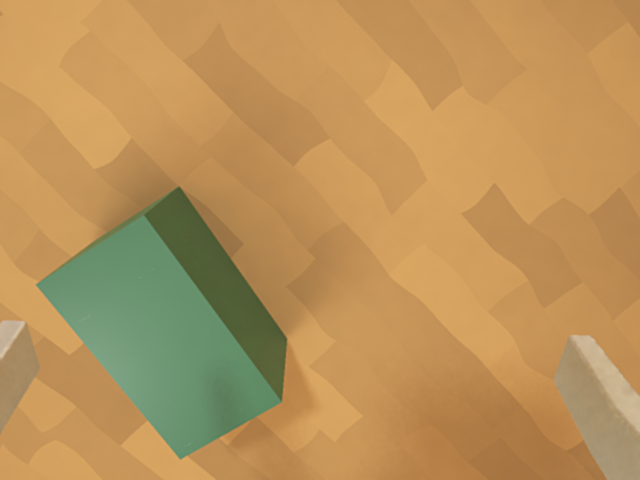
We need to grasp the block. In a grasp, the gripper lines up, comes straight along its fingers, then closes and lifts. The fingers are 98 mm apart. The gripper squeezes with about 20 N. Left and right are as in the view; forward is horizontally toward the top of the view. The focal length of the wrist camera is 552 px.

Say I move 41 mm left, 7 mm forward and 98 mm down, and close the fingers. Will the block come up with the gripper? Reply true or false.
false

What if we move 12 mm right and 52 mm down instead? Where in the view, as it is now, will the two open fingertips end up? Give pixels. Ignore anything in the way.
(167, 257) and (519, 268)

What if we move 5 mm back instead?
(39, 370) and (559, 382)

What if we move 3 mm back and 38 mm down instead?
(108, 288) and (493, 298)

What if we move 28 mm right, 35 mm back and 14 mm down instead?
(208, 457) and (635, 466)
